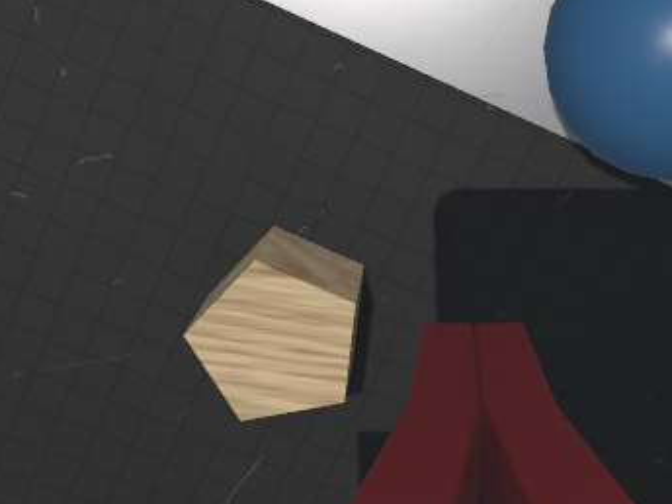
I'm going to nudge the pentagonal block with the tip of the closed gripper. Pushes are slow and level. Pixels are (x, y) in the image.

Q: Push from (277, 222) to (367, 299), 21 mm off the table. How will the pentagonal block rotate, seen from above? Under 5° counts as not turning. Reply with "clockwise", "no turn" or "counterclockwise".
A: clockwise
